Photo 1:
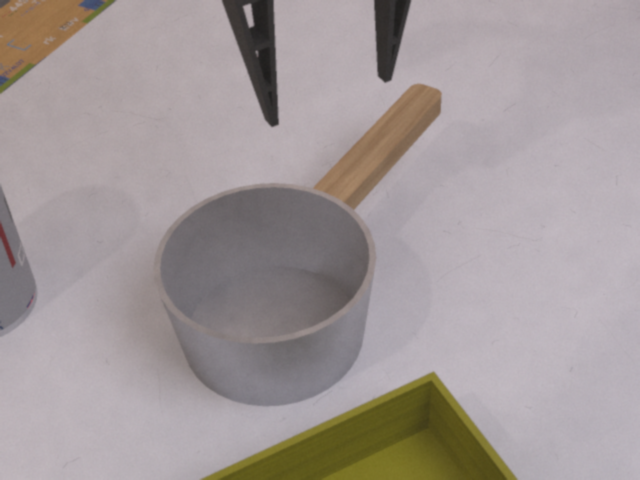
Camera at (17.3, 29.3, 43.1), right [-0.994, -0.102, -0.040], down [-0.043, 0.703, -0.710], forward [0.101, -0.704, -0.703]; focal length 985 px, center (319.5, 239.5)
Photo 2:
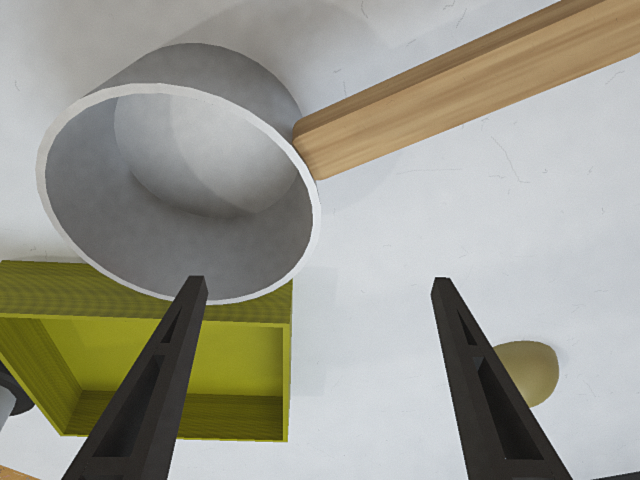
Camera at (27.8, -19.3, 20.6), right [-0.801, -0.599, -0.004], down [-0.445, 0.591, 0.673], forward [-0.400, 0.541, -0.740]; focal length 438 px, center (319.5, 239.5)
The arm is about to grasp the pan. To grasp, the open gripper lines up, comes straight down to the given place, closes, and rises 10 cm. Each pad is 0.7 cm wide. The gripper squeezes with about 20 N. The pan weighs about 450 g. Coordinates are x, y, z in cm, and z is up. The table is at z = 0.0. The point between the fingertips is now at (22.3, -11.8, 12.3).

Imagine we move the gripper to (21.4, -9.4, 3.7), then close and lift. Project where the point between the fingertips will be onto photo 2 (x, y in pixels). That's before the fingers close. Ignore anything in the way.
(304, 181)

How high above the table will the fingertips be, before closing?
3.7 cm

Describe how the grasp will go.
It's held firmly, and lifts cleanly.
